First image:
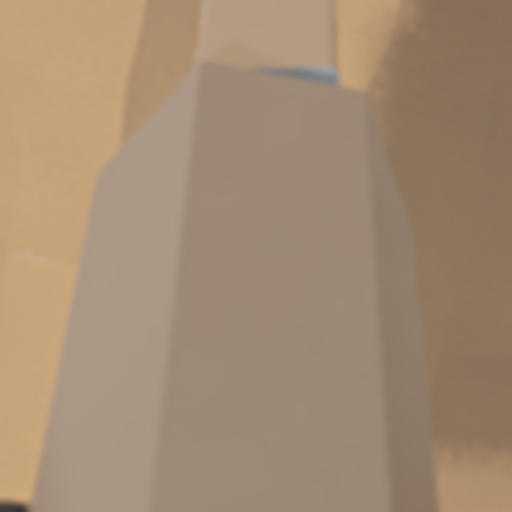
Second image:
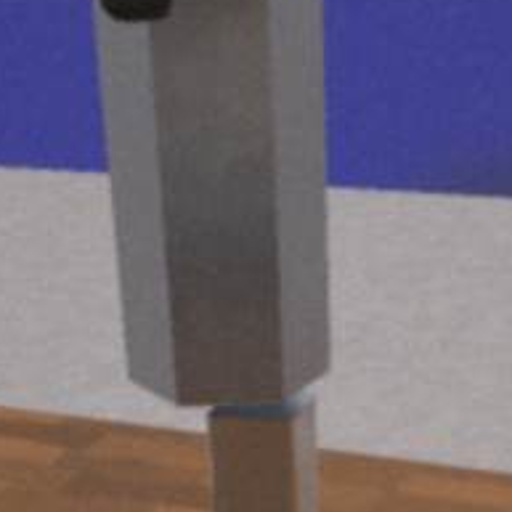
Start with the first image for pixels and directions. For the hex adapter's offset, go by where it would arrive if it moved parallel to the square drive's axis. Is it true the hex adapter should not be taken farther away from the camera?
Yes
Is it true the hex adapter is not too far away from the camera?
No
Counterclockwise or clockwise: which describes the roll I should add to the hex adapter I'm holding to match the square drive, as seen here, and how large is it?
Counterclockwise, 12°.
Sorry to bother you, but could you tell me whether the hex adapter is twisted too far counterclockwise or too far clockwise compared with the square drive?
Clockwise
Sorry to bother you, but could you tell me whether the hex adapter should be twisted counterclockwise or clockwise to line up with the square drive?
Counterclockwise
